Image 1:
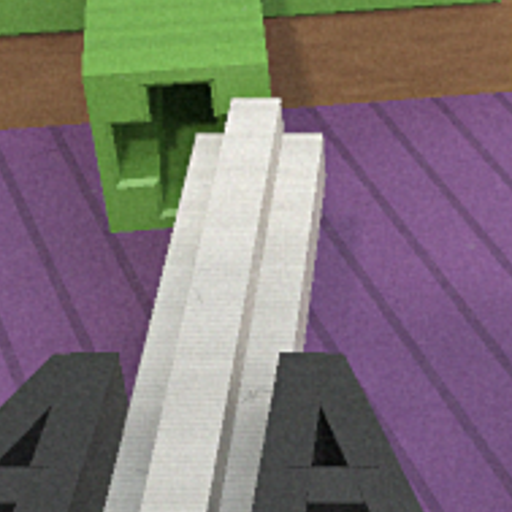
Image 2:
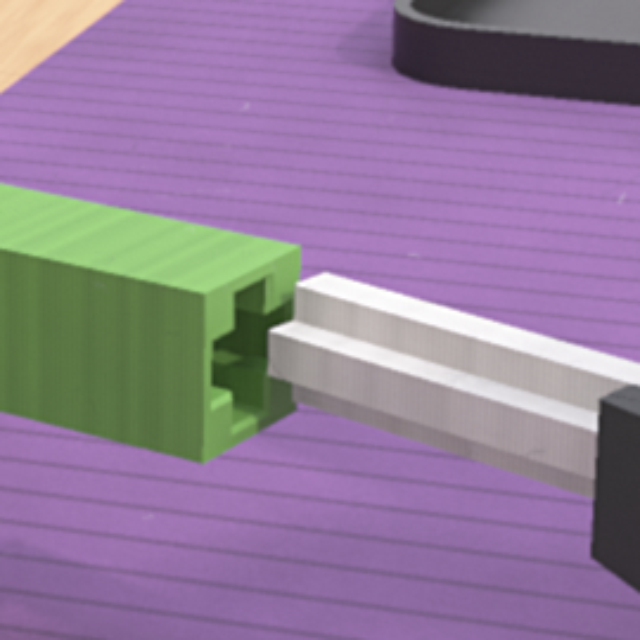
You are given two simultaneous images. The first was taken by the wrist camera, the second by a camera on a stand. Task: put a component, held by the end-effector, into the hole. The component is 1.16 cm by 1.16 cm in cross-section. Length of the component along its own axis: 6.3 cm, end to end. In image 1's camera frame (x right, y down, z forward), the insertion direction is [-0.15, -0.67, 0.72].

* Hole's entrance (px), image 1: x=186, y=150
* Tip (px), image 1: x=262, y=155
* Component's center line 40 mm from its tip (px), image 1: x=209, y=436
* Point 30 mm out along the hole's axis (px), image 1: x=193, y=343
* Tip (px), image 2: x=308, y=337
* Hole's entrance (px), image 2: x=252, y=353
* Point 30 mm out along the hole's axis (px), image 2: x=545, y=422
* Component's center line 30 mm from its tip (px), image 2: x=574, y=418
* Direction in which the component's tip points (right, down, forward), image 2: [-0.69, -0.22, 0.69]
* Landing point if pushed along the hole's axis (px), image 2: x=291, y=333
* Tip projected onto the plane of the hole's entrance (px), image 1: x=260, y=144
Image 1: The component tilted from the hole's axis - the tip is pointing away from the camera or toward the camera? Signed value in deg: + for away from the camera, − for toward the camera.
-1
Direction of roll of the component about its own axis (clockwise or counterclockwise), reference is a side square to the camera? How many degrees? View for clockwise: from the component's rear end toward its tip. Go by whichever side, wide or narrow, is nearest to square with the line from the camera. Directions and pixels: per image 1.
Counterclockwise, 14°
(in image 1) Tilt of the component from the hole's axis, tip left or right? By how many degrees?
Right, 9°
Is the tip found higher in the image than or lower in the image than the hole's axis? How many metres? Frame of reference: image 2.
Higher, 0.003 m
